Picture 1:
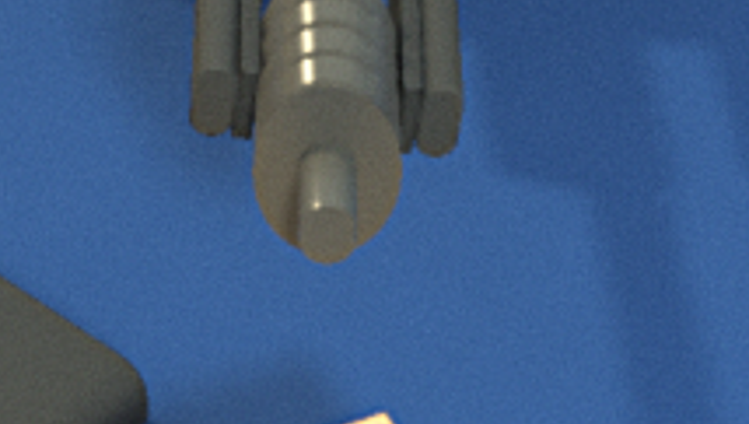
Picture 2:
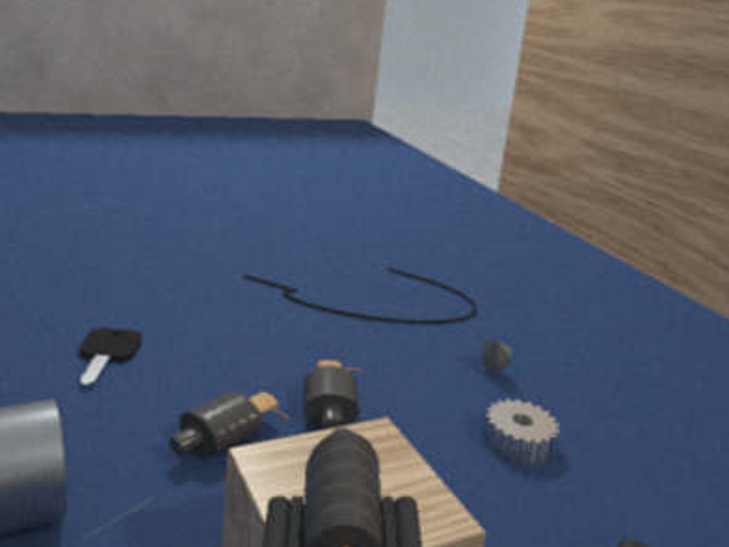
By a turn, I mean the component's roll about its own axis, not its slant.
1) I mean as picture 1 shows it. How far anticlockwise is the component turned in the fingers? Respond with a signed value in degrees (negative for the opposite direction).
6
